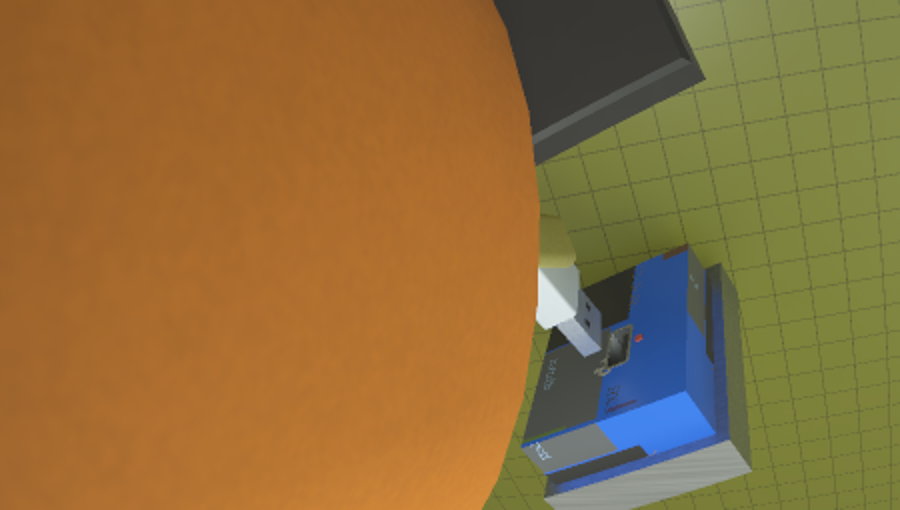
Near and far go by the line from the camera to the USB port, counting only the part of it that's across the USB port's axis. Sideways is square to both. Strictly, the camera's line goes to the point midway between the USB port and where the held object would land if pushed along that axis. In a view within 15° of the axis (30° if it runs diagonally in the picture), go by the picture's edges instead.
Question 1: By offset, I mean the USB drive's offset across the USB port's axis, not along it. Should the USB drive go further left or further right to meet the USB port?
right
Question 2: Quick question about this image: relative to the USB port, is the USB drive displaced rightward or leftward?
It's displaced leftward.
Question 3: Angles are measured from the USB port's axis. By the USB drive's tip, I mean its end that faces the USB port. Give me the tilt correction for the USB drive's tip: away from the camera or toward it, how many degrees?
Toward the camera, 6°
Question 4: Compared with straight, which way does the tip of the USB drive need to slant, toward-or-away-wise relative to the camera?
Toward the camera
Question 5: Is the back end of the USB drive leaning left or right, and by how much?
Left, 4°
